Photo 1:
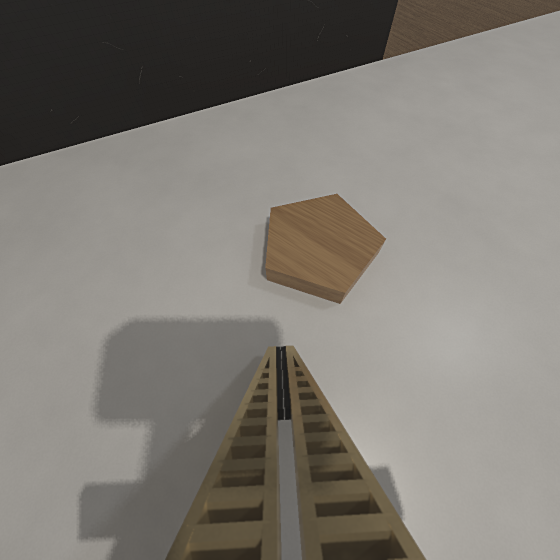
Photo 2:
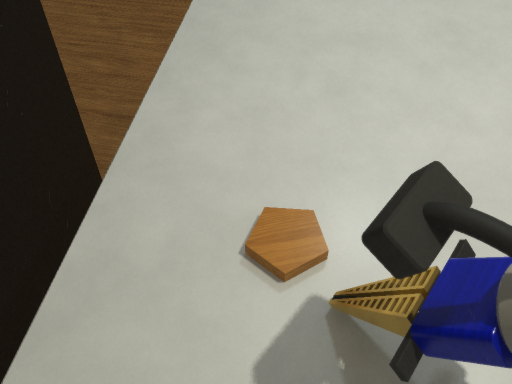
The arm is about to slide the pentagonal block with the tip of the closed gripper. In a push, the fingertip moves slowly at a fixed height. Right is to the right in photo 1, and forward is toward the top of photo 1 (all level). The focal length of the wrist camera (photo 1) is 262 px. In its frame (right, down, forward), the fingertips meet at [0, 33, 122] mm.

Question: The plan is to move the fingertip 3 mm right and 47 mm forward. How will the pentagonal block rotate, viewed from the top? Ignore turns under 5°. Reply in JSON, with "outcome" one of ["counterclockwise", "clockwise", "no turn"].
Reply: {"outcome": "clockwise"}
